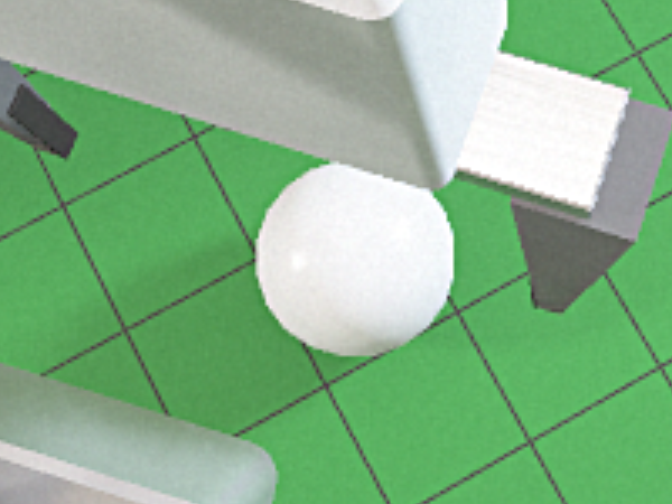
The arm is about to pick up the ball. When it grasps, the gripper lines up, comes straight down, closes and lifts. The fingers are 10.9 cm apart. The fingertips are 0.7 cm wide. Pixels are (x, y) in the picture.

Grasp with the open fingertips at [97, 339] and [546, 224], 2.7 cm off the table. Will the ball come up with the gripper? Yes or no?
Yes
